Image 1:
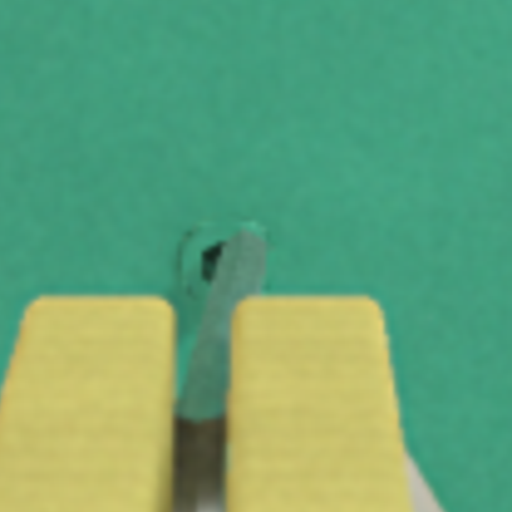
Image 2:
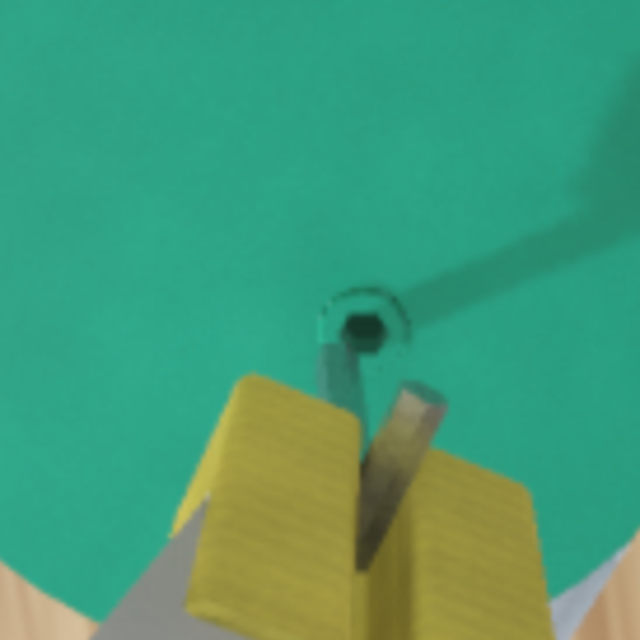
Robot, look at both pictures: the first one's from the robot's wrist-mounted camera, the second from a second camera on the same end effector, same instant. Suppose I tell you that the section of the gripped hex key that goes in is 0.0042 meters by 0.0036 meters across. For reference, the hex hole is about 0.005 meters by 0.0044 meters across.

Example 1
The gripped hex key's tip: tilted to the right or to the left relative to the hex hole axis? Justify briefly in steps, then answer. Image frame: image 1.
Tip at (246, 251)
30 mm back along its center line: (208, 400)
If it were straight, that would be at (244, 401)
The difference has a component of 35.6 px to the left
At about 14.19 px/mm, that's 35.6 / 14.19 = 2.5 mm
Its rear end leans asin(2.5 / 30) = 5° that way, so its tip points to the right
Answer: right
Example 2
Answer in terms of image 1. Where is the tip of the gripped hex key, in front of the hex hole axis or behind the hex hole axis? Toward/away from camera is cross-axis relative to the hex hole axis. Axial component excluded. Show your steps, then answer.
Image 1: tip at (246, 251), hex hole at (227, 265)
Image 2: tip at (336, 358), hex hole at (363, 333)
Let g be the gap along the axis, d the offset away from image 1's camera, and s the offset to the right in image 1
s ≈ 1.6 mm
In image 1 it looks -1.2 mm out along the axis: 0.36 g + 0.93 d - 0.01 s = -1.2
In image 2 it looks 2.5 mm out along the axis: 0.33 g - 0.88 d - 0.36 s = 2.5
Solving: g = 2.9 mm, d = -2.4 mm
Answer: in front
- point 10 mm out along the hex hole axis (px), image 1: (225, 309)
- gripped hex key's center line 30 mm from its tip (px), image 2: (352, 501)
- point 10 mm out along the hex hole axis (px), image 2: (361, 369)
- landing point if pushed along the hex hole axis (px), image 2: (337, 348)
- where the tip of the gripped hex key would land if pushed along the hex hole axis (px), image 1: (246, 239)
